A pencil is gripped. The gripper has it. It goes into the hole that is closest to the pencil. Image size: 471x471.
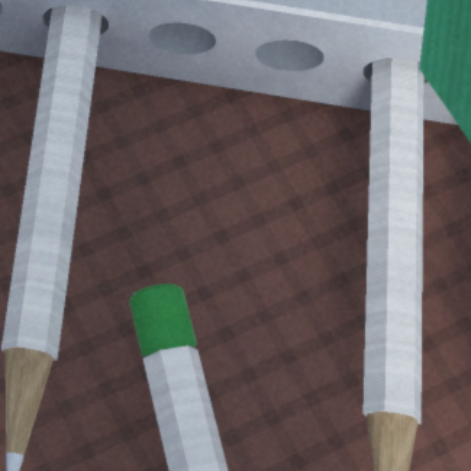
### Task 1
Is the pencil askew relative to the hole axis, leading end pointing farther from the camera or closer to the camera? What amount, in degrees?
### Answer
3 deg closer
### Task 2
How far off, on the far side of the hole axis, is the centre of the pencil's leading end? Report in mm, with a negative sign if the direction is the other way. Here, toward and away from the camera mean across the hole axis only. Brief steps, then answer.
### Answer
Leading end at (155, 290), hole at (182, 38)
Gap along the axis ≈ 55.8 mm
Pushed straight in, it lands at (179, 42)
Its miss has a component of 4.4 px farther from the camera
Scale that way ≈ 2.13 px/mm
Offset = 4.4 / 2.13 = 2.1 mm
So: 2.1
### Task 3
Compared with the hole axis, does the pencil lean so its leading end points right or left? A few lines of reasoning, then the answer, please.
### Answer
Leading end at (155, 290)
30 mm back along its center line: (192, 445)
If it were straight, that would be at (139, 444)
The difference has a component of 52.6 px right
At about 5.39 px/mm, that's 52.6 / 5.39 = 9.8 mm
Its rear end leans asin(9.8 / 30) = 19° that way, so its leading end points left
So: left
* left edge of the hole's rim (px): (148, 35)
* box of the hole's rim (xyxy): [148, 22, 215, 54]
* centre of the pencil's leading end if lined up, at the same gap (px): (157, 288)
